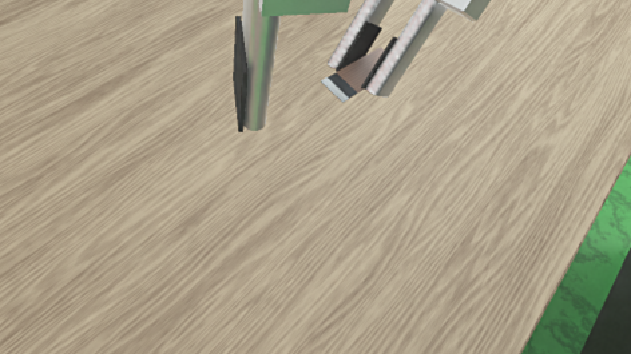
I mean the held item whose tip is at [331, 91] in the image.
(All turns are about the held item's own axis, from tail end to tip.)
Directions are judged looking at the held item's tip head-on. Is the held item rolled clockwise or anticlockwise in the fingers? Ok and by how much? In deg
11.4° clockwise
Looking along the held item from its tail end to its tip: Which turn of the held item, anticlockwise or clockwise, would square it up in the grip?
Clockwise
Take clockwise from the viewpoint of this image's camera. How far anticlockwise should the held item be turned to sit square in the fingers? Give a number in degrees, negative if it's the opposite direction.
11.4
